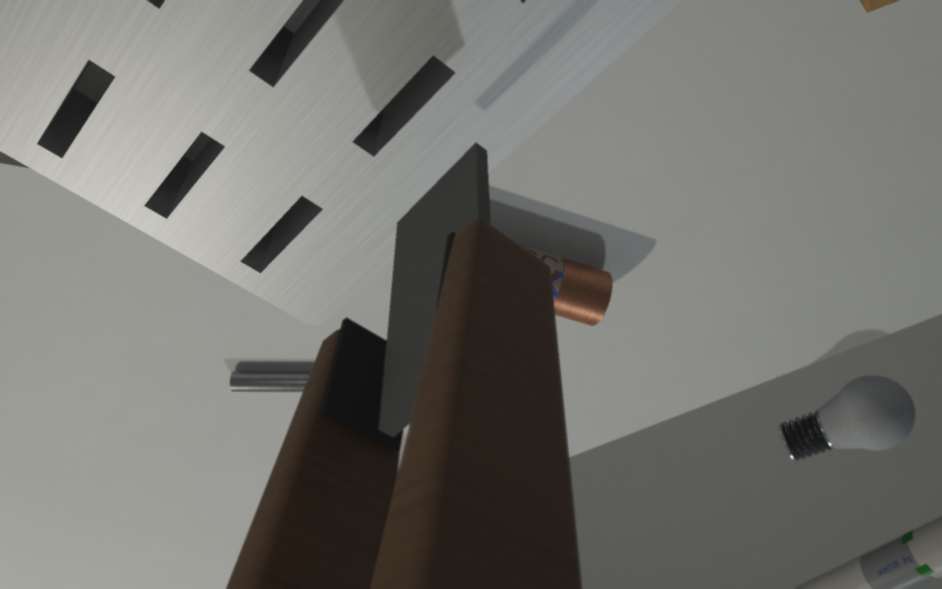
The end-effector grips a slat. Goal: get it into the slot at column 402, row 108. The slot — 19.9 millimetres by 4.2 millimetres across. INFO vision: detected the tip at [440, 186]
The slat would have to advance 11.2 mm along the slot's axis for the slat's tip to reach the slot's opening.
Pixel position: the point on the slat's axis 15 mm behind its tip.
[439, 250]
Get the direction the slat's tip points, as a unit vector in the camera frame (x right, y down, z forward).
[-0.01, -0.65, 0.76]
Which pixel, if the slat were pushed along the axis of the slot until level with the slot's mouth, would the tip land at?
[445, 141]
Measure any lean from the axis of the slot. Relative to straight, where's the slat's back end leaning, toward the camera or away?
It's leaning toward the camera.
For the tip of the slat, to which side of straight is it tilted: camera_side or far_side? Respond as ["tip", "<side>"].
["tip", "far_side"]
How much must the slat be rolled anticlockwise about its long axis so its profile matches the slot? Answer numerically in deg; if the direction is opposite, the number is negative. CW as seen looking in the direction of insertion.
0
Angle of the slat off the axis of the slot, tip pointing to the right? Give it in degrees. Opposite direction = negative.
-3
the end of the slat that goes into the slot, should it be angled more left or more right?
right
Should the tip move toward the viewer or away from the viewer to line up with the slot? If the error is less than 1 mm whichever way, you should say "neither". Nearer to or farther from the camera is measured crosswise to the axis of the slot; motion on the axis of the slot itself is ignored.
Toward
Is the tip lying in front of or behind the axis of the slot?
Behind
